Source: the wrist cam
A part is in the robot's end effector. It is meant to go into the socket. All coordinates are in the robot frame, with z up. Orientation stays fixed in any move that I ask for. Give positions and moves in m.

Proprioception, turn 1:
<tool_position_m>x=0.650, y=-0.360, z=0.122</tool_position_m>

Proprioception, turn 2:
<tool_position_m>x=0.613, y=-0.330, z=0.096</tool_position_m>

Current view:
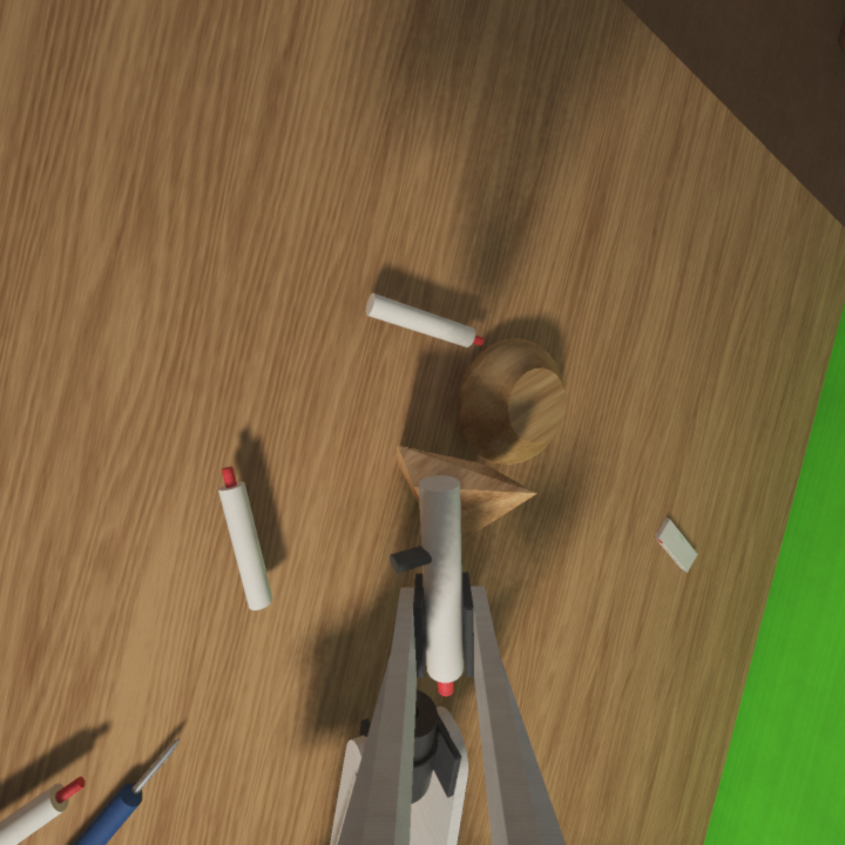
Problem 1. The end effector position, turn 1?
x=0.650, y=-0.360, z=0.122

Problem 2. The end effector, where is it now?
x=0.613, y=-0.330, z=0.096
